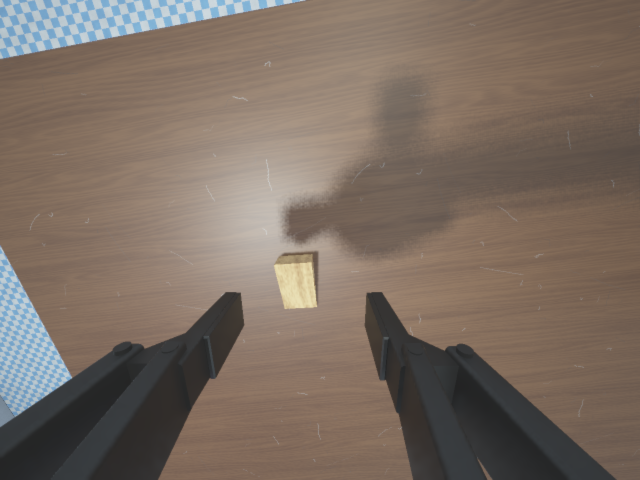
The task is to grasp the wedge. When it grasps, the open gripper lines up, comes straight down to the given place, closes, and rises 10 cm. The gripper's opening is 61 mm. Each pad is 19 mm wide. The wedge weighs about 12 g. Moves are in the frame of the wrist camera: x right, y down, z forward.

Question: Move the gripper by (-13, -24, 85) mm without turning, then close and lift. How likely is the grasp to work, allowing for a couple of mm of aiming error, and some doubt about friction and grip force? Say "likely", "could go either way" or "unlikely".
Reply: likely
